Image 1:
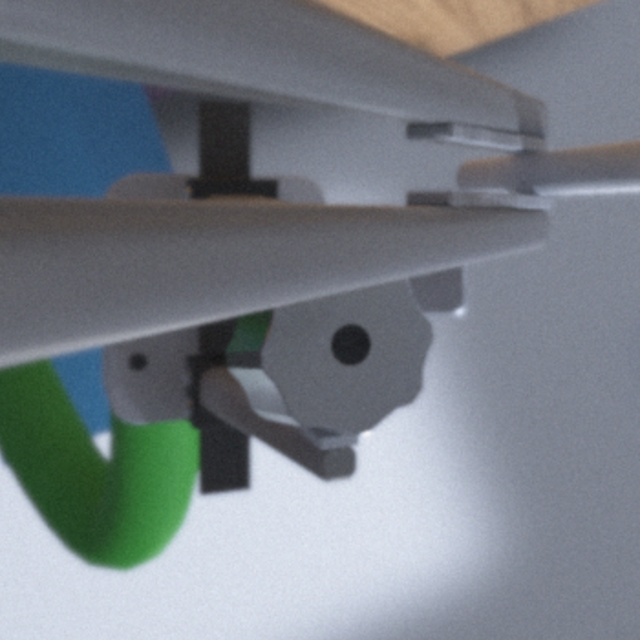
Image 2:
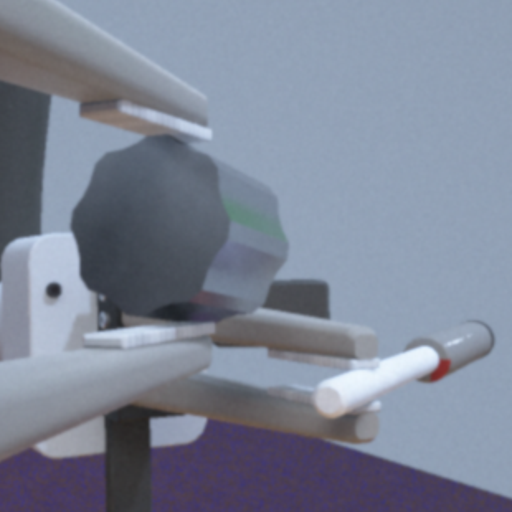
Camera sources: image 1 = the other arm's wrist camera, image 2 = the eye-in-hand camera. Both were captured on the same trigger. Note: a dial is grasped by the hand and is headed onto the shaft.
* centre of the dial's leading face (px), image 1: [351, 344]
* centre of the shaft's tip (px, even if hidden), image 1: [471, 179]
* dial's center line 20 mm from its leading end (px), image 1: [313, 346]
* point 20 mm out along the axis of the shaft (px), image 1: [422, 183]
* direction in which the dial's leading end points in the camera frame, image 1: [0.49, -0.13, -0.86]
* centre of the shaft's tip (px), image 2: [328, 399]
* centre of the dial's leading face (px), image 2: [214, 246]
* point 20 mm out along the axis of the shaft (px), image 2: [283, 418]
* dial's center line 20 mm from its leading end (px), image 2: [157, 227]
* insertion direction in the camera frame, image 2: [0.48, -0.02, 0.88]
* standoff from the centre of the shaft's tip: 2.2 mm
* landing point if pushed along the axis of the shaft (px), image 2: [219, 246]
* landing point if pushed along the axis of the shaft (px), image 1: [355, 346]
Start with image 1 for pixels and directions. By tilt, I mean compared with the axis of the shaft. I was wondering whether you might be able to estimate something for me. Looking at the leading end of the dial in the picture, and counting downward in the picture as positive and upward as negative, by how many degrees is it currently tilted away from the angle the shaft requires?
-7°
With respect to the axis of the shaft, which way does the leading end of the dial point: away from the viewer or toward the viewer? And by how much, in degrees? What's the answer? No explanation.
toward, 1°
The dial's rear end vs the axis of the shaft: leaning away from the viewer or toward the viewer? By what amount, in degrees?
away, 1°
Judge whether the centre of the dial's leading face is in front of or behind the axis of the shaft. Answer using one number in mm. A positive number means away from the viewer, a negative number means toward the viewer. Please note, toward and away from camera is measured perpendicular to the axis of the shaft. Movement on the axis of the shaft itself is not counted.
-16.8
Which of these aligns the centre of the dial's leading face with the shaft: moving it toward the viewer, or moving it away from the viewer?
away
